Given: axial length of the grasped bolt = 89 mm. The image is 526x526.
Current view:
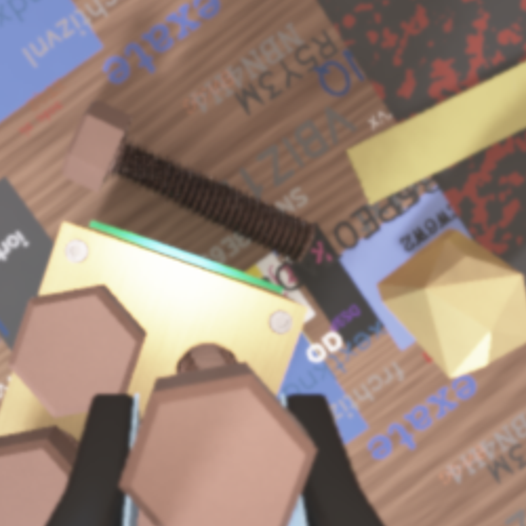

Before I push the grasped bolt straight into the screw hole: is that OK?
Yes. It's lined up and straight, so guide it straight in.
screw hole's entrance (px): [207, 373]
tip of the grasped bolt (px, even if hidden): [208, 373]
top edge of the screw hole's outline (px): [208, 340]
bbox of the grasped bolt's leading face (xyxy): [178, 344, 237, 403]
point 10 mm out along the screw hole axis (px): [209, 379]
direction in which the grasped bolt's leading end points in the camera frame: [0.01, -0.08, 1.00]
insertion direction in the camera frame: [0.00, -0.08, 1.00]
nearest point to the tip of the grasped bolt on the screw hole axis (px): [208, 374]
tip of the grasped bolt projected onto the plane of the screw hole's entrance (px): [207, 373]
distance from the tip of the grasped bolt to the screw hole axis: 0.0 mm
